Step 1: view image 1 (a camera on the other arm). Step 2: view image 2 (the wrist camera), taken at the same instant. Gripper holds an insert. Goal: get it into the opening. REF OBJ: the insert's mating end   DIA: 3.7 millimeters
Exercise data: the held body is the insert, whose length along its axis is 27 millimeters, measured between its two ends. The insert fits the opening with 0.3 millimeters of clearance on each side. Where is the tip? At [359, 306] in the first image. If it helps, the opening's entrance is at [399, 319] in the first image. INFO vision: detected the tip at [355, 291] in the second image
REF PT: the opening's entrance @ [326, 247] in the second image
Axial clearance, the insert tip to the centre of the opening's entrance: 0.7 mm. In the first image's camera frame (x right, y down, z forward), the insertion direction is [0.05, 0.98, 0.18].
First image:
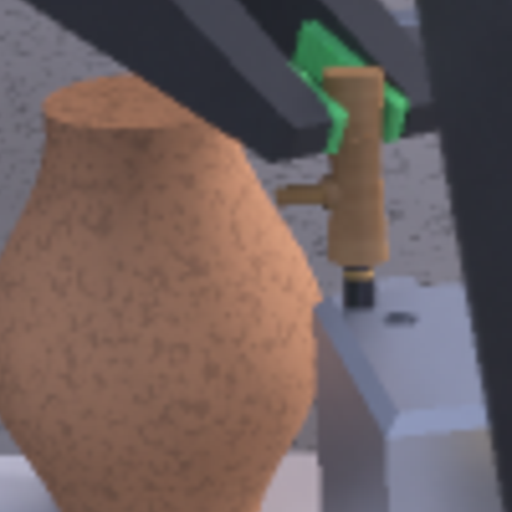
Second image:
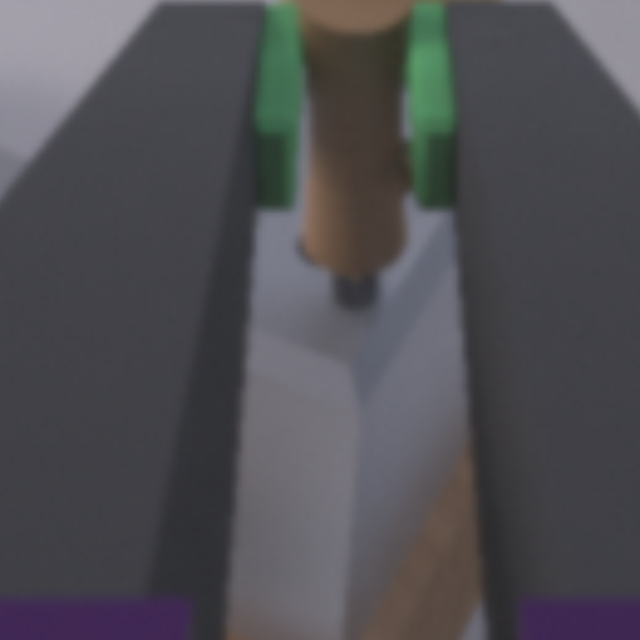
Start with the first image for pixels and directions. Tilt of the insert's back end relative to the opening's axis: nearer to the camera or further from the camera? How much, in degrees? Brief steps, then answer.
Tip at [359, 306]
20 mm back along its center line: [354, 134]
If it were straight, that would be at [353, 138]
The difference has a component of 4.0 px further from the camera
At about 2.65 px/mm, that's 4.0 / 2.65 = 1.5 mm
Its back end leans asin(1.5 / 20) = 4° that way, so its tip points nearer to the camera
Answer: Further, 4 degrees

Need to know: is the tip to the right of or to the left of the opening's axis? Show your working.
Tip at [359, 306], opening at [399, 319]
Gap along the axis ≈ 0.7 mm
Pushed straight in, it lands at [359, 311]
Its miss has a component of 39.5 px to the left
Scale that way ≈ 8.81 px/mm
Offset = 39.5 / 8.81 = 4.5 mm
Answer: Left

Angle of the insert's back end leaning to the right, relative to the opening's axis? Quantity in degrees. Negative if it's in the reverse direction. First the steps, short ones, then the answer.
Tip at [359, 306]
20 mm back along its center line: [354, 134]
If it were straight, that would be at [353, 138]
The difference has a component of 1.3 px to the right
At about 8.85 px/mm, that's 1.3 / 8.85 = 0.1 mm
Its back end leans asin(0.1 / 20) = 0° that way
Answer: 0

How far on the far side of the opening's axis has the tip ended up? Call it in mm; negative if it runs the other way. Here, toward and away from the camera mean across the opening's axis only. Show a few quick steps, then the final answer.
The first image: tip at [359, 306], opening at [399, 319]
The second image: tip at [355, 291], opening at [326, 247]
Let g be the gap along the axis, d the offset away from the first image's camera, and s the offset to the right in the first image
s ≈ -4.5 mm
In the first image it looks 1.5 mm out along the axis: 0.93 g + 0.37 d = 1.5
In the second image it looks -2.9 mm out along the axis: 0.7 g - 0.58 d + 0.42 s = -2.9
Solving: g = 0.6 mm, d = 2.5 mm
Answer: +2.5

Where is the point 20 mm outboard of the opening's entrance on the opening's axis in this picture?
[393, 149]

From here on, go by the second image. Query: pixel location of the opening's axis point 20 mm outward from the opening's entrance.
[339, 27]

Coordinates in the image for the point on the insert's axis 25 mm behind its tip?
[355, 20]

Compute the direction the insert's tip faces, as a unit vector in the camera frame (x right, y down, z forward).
[0.00, 0.71, 0.70]

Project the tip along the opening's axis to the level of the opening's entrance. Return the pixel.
[354, 297]

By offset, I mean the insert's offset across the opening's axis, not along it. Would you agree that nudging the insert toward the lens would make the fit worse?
Yes
